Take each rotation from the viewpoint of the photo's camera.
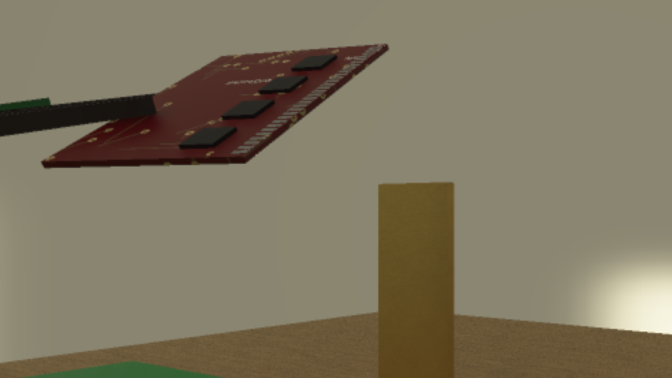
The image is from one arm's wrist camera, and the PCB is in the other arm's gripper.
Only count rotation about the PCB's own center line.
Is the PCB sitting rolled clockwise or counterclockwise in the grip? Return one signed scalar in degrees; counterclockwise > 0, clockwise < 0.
17
